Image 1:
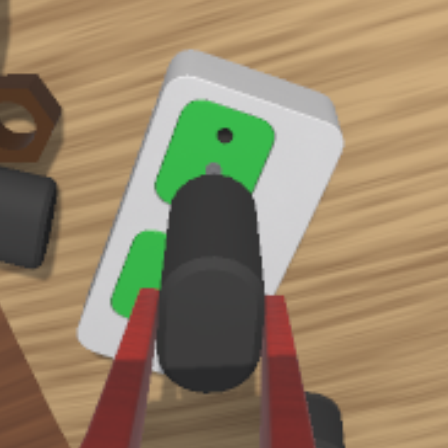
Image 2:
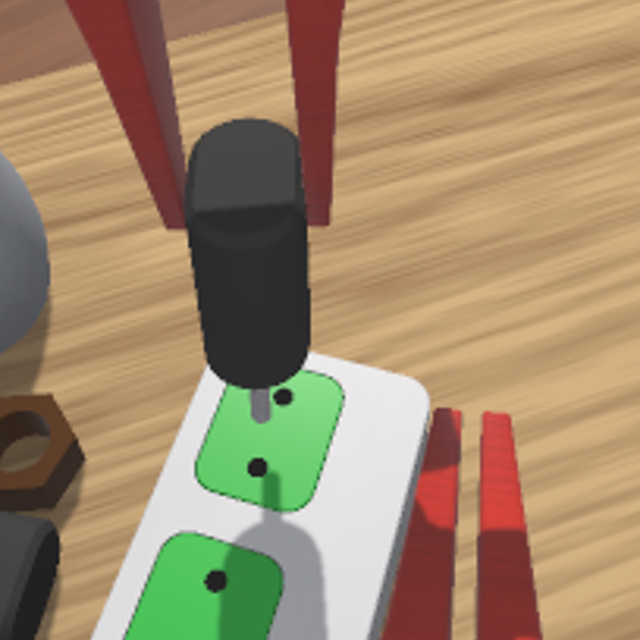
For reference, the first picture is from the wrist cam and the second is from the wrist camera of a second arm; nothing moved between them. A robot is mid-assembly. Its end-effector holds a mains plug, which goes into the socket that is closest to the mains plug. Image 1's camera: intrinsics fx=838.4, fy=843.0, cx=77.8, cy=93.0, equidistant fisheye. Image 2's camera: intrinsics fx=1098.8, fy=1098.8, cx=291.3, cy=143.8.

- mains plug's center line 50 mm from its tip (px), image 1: (211, 295)
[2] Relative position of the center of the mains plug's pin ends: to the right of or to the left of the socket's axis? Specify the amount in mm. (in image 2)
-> 0 mm
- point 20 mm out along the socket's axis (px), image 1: (211, 194)
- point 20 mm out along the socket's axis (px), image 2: (264, 390)
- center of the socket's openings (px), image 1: (213, 163)
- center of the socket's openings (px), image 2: (270, 431)
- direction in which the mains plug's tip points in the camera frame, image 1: [0.15, -0.29, 0.95]
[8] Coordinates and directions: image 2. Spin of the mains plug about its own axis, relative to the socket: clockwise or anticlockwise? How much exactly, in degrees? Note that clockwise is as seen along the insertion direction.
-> anticlockwise, 17°
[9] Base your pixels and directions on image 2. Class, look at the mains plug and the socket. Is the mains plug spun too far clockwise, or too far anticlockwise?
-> anticlockwise
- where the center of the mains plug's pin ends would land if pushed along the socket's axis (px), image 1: (214, 162)
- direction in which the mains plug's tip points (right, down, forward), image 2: [0.03, 0.72, 0.69]
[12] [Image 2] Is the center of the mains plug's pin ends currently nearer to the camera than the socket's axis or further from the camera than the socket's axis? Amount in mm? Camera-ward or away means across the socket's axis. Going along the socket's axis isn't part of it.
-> 0 mm
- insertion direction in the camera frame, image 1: [0.17, -0.36, 0.92]
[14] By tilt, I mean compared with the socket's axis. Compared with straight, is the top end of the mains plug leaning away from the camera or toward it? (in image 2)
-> Away
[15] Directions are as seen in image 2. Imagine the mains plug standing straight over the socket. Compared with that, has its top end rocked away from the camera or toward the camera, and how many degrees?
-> Away from the camera, 4 degrees.
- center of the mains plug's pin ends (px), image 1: (211, 201)
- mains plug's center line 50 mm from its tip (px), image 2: (249, 229)
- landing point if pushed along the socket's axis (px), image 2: (271, 430)
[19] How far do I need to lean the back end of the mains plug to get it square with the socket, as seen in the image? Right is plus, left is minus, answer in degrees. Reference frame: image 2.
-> -2°
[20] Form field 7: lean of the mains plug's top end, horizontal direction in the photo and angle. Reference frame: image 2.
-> Right, 2°
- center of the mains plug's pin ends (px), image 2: (263, 378)
